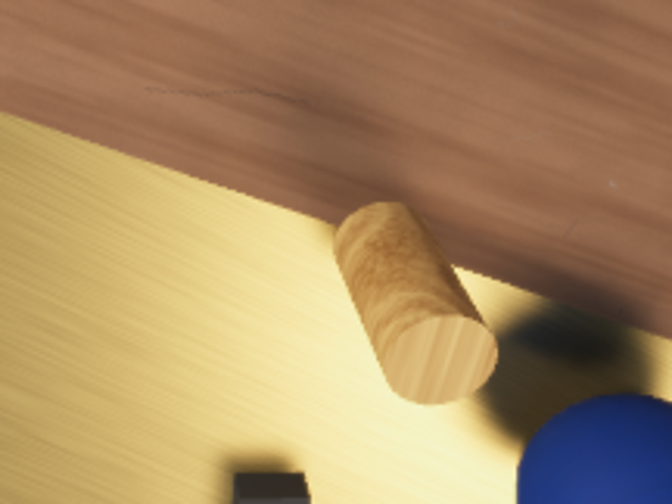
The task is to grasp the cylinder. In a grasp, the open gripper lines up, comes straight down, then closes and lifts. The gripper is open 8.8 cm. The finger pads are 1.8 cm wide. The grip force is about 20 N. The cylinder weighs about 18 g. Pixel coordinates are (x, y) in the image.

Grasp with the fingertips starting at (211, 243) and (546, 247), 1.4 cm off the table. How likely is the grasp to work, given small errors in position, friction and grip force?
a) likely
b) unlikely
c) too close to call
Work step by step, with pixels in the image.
Way in: clear.
The fingers overlap it by 4.2 cm from their tips.
Width at the pads: 2.6 cm
Once gripped, the pads press on it head-on.
Weight: about 18 g
Center of mass: (408, 298), 0.8 cm horizontally from the middle of where it's gripped
The pads can hold that.
Answer: a
